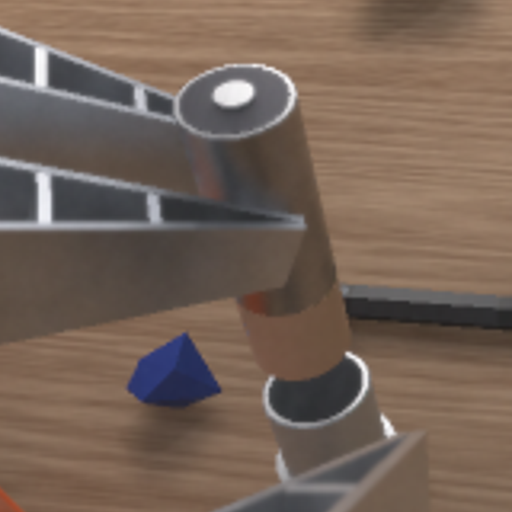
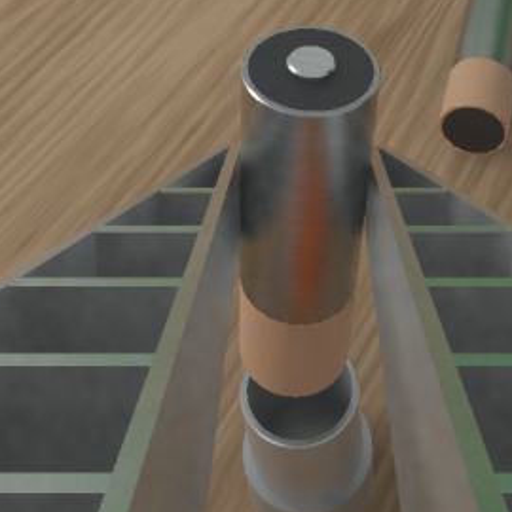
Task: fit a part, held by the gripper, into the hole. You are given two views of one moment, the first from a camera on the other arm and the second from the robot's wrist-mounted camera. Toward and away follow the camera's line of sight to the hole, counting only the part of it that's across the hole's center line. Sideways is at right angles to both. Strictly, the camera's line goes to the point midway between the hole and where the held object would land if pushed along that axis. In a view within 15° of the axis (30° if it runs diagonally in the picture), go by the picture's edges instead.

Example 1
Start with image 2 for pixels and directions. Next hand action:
Tilt the part's upper end 6° left, pivoting on its tip. Then guide it straight in.
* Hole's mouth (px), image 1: [316, 386]
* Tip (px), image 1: [302, 343]
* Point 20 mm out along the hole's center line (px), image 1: [296, 325]
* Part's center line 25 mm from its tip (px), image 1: [281, 268]
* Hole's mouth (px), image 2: [299, 387]
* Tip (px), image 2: [294, 346]
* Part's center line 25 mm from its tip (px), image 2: [299, 262]
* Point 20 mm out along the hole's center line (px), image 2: [292, 329]
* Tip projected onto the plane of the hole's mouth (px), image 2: [299, 387]
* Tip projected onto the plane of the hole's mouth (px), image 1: [316, 386]
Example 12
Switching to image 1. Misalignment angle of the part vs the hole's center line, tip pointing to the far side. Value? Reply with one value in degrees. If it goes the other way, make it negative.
6
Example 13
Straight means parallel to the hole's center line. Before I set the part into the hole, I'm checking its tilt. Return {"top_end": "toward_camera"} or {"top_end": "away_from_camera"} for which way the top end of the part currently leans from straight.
{"top_end": "toward_camera"}
